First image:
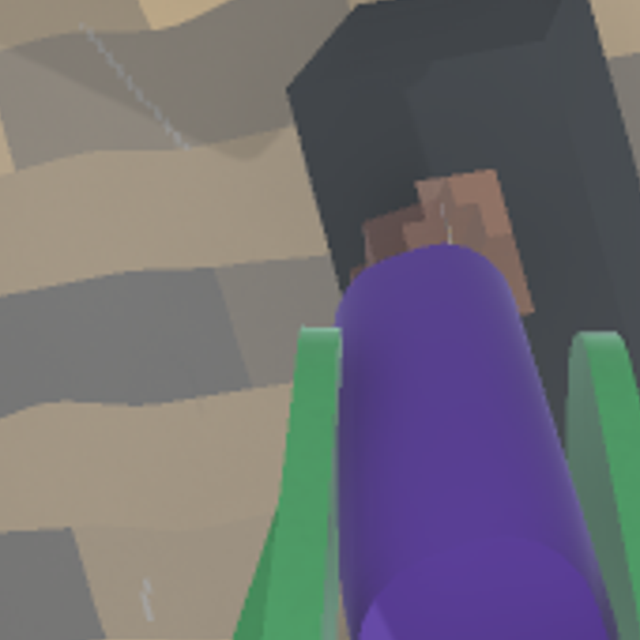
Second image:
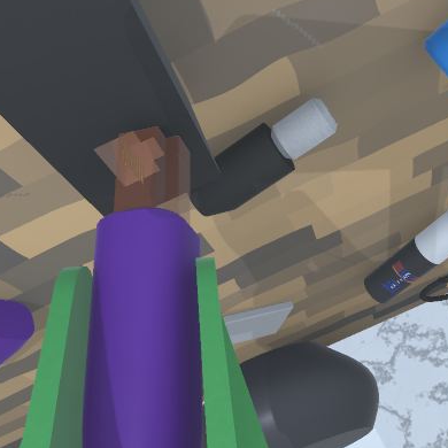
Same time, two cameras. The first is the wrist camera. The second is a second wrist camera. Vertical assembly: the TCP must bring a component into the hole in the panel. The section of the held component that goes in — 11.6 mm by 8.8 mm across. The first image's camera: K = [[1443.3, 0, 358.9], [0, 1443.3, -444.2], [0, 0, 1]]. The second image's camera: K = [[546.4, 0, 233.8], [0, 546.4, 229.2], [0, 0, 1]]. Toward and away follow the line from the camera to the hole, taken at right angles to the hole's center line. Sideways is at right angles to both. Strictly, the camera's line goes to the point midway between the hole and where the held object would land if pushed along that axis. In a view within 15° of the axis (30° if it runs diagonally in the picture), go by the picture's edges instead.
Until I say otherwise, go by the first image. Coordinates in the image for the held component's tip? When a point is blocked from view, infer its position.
(421, 276)
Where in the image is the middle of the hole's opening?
(474, 246)
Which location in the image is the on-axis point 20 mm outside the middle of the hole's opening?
(418, 386)
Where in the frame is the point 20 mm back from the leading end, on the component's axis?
(442, 396)
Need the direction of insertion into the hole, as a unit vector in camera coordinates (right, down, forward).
[0.27, -0.03, 0.96]
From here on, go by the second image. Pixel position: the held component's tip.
(153, 149)
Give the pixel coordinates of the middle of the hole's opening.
(128, 160)
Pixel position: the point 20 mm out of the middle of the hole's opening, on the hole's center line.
(161, 259)
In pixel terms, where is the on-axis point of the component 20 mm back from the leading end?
(149, 261)
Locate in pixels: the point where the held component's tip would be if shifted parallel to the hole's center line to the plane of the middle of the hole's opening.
(151, 144)
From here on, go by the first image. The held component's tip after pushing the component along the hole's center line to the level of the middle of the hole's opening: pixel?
(424, 269)
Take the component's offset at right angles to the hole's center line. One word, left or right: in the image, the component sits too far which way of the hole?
left
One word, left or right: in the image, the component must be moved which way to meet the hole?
right
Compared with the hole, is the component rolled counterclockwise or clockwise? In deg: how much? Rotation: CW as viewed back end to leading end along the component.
2° counterclockwise
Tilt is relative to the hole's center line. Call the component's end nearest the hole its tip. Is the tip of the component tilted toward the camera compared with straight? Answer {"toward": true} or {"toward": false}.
{"toward": false}
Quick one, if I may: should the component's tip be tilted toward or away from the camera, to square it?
Toward
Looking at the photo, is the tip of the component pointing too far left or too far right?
It's pointing too far left.
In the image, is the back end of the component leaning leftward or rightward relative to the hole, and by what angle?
Rightward, 14°
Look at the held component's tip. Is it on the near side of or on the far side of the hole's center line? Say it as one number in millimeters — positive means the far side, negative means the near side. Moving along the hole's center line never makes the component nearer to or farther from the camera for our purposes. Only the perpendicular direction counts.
4.0
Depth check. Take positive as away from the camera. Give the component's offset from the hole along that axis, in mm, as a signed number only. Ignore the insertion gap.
+4.0
